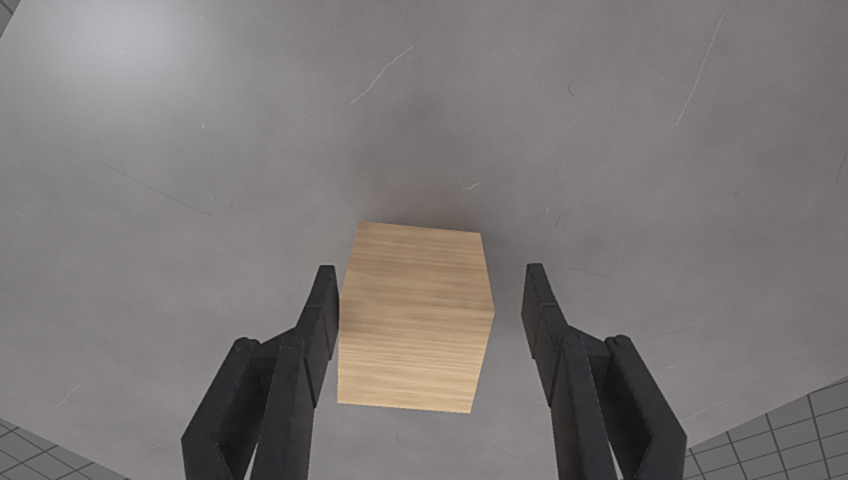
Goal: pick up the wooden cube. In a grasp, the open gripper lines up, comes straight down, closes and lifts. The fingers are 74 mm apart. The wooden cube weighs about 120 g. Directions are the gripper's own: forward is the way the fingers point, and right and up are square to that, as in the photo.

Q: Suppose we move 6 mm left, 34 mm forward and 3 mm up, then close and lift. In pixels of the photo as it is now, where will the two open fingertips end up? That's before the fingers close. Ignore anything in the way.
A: (337, 241) and (498, 239)

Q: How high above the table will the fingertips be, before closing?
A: 12 mm

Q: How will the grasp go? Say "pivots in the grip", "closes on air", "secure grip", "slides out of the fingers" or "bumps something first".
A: secure grip

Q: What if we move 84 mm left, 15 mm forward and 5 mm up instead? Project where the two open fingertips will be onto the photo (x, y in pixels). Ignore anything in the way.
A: (147, 261) and (320, 259)

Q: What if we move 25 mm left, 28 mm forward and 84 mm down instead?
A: (318, 383) and (453, 382)
